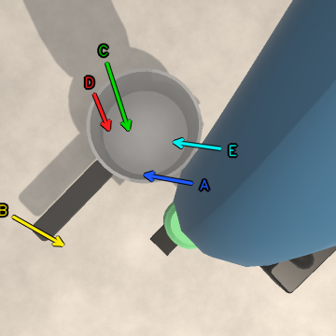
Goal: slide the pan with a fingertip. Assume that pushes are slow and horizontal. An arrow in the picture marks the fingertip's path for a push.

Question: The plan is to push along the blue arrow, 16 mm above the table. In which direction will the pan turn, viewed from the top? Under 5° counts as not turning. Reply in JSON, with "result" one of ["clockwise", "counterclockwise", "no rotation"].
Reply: {"result": "clockwise"}
